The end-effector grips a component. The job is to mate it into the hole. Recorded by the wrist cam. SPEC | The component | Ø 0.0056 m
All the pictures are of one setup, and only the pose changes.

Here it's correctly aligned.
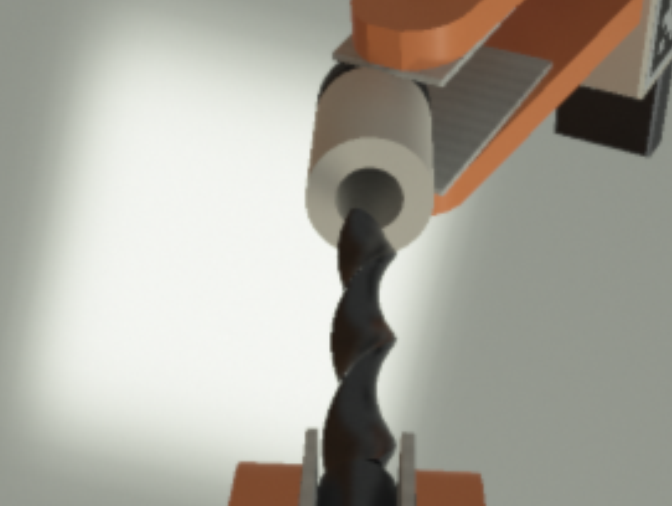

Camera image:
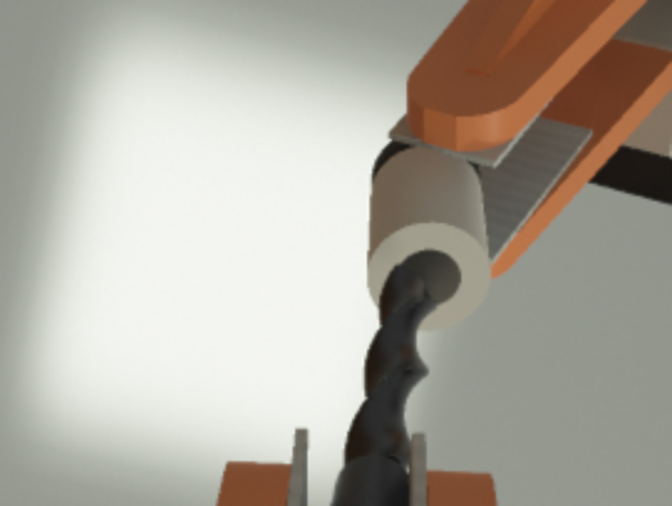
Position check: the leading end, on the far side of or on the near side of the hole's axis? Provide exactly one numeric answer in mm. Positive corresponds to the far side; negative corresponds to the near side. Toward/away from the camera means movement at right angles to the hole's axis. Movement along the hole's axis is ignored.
-3.3

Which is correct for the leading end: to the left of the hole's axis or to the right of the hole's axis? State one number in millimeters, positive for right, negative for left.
-1.7

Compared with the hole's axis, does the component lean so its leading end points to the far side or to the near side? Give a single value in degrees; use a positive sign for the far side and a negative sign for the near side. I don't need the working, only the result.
+9.2

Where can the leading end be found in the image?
(411, 287)

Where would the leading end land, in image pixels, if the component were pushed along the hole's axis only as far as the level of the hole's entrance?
(410, 250)

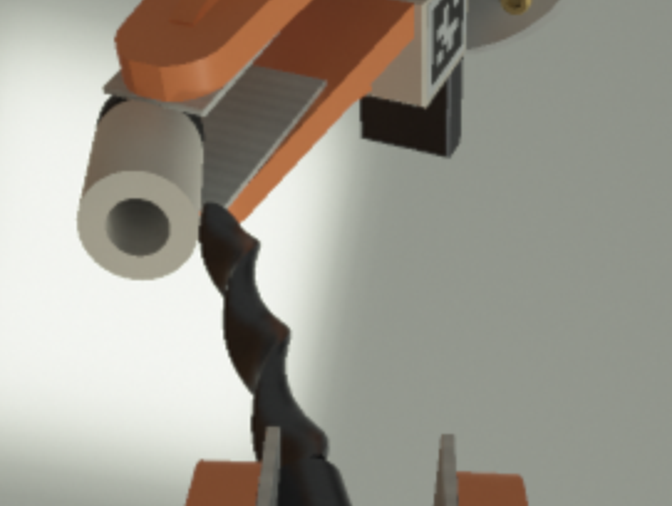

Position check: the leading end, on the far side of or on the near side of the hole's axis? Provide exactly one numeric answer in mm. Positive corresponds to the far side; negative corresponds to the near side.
-8.0

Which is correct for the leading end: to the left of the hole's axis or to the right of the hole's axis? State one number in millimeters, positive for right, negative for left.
+8.3

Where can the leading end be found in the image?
(223, 223)

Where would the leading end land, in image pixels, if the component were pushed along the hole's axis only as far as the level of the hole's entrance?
(224, 165)

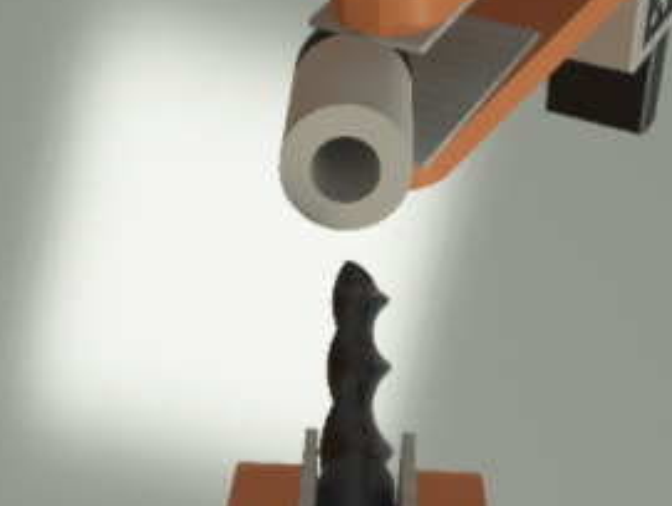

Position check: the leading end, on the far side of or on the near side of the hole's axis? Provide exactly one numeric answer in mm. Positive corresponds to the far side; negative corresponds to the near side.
+9.6

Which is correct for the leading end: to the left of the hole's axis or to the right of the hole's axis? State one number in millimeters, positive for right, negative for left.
+2.2

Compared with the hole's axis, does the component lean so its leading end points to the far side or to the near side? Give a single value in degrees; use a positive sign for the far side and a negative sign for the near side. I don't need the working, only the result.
+8.9

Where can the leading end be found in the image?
(361, 283)

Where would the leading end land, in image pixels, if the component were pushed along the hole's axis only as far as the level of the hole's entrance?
(362, 261)

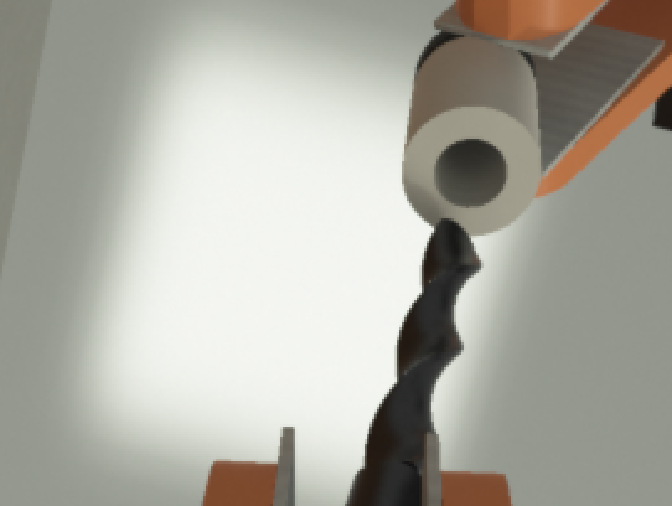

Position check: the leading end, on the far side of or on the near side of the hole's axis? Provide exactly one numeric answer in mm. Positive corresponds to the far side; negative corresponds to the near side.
+5.7

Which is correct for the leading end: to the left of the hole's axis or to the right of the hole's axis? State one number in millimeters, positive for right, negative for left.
-0.9

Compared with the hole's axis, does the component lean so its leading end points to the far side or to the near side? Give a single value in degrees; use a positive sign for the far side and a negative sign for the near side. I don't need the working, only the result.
+0.9

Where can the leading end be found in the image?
(457, 242)

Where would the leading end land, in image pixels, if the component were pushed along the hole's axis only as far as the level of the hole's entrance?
(458, 229)

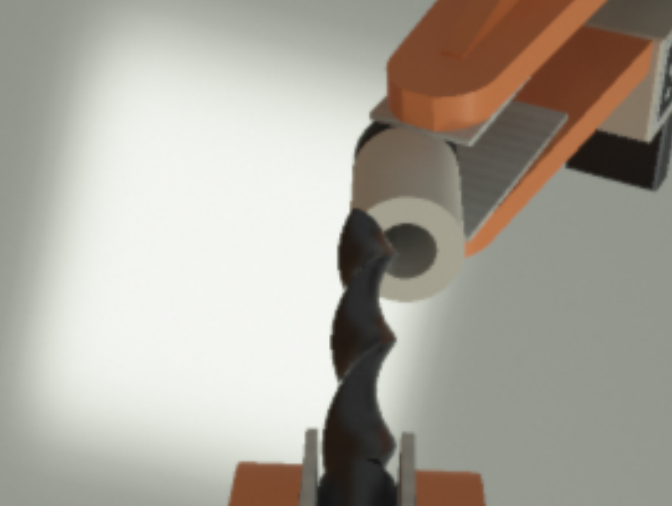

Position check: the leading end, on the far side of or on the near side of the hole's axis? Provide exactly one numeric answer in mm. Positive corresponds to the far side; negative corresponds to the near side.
-9.7

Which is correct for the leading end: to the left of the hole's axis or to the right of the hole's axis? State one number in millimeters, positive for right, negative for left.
-3.8

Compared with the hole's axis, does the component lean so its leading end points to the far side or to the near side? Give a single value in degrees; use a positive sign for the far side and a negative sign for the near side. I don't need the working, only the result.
+0.1

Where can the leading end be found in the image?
(368, 231)

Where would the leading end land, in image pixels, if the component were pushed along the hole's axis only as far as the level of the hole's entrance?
(370, 167)

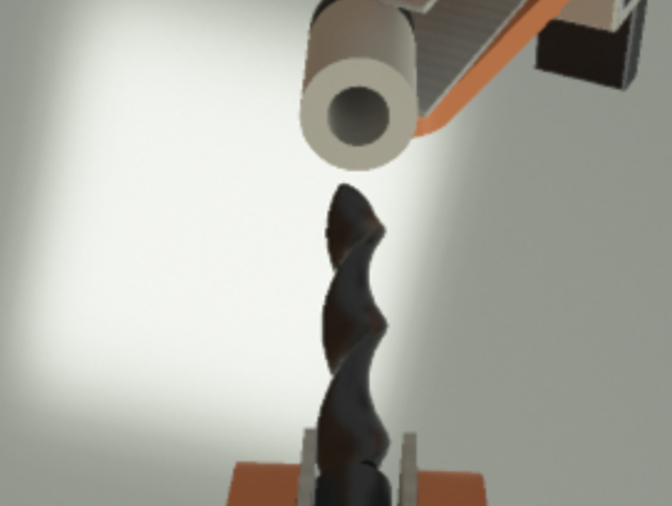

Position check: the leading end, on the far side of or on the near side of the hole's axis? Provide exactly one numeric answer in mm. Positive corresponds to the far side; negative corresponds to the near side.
-1.7

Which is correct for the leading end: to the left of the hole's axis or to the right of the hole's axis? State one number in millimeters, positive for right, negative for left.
+0.2

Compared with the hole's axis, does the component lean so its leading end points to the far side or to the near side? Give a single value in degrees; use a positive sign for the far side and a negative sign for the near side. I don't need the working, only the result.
-2.3

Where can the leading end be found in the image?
(356, 205)

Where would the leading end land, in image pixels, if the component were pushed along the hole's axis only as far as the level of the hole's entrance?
(360, 101)

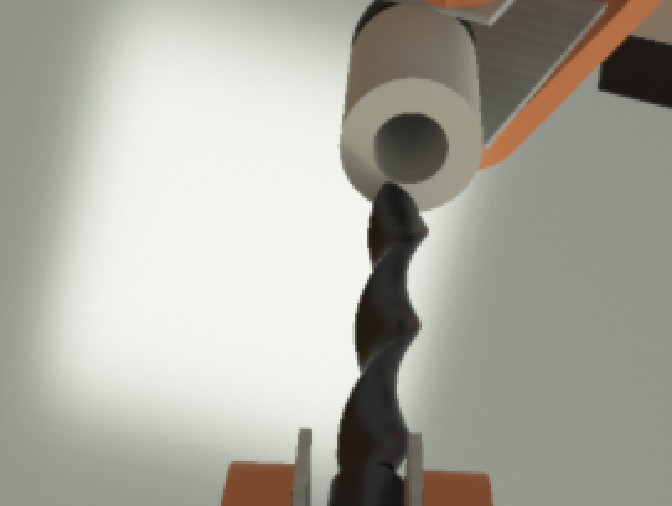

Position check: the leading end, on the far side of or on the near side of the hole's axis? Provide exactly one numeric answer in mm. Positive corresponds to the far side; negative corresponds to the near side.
+5.4

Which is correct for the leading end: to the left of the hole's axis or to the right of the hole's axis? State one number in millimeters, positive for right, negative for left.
-0.7

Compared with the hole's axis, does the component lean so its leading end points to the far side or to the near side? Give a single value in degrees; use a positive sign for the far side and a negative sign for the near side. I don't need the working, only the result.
-3.2

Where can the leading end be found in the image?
(401, 205)

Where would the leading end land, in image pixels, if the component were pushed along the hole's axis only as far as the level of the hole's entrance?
(401, 203)
